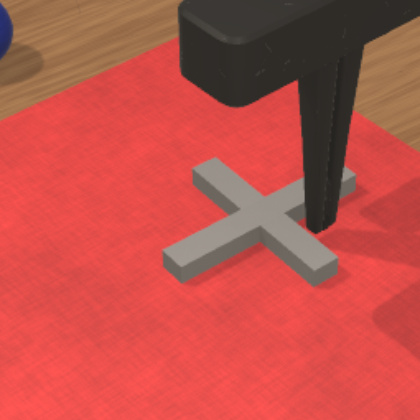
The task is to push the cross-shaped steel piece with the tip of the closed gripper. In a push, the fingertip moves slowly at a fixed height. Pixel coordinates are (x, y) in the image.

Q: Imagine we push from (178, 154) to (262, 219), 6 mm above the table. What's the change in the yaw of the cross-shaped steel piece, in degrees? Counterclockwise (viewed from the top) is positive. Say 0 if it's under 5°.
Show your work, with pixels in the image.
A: In the image, it goes mostly right.
The center of mass is at (262, 219).
The push's line passes through the center of mass.
Pushing right, through the center of mass, slides it with almost no turn.
Answer: 0
